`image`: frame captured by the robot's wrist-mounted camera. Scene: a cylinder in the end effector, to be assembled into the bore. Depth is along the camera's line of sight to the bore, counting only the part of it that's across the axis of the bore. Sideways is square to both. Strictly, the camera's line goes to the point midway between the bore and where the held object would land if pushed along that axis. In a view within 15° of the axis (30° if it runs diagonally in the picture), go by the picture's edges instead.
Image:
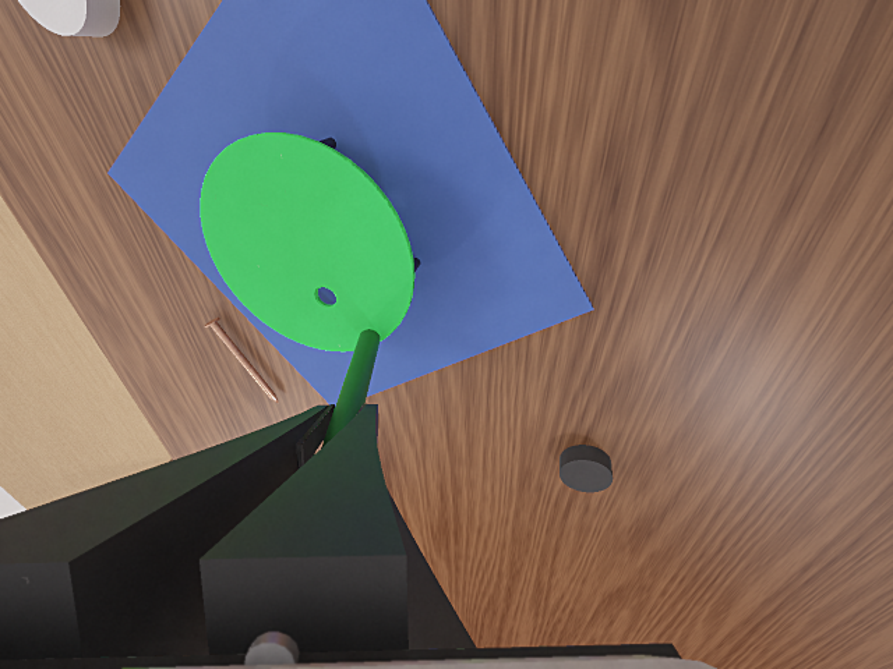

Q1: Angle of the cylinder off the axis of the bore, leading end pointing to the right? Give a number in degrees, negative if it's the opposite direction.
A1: -8

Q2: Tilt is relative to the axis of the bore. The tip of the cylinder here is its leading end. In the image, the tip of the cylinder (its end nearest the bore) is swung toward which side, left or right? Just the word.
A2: left

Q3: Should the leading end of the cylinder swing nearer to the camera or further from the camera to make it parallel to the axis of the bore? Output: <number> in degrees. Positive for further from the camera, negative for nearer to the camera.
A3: -15

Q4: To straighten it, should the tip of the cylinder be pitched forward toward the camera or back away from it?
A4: The tip should be pitched forward toward the camera.

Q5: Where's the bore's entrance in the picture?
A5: (325, 297)

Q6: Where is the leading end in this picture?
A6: (369, 338)

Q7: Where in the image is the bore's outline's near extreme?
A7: (330, 291)

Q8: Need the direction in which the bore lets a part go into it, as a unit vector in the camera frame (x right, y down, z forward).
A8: [0.25, -0.56, 0.79]

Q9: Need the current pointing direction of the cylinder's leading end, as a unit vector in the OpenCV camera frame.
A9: [-0.02, -0.49, 0.87]

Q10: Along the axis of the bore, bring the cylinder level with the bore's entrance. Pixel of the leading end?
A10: (371, 335)

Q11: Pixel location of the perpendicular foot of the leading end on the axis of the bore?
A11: (322, 300)
